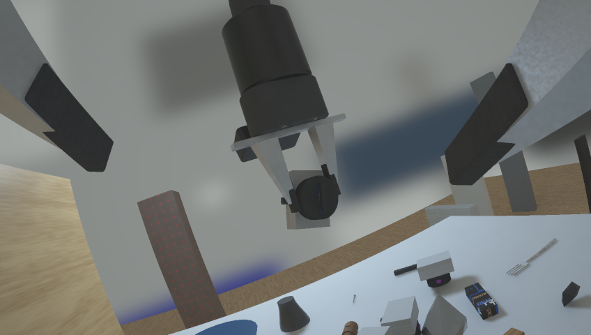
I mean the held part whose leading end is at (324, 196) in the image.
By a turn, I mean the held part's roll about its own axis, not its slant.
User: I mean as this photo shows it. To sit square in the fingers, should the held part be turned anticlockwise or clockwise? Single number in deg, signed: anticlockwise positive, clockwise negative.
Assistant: +17
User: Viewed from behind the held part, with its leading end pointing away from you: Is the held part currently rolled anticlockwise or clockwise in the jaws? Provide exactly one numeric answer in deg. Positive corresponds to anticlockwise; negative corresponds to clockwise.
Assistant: +17
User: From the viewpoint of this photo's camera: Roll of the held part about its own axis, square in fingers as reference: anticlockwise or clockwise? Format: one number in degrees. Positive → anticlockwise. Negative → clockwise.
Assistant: -17
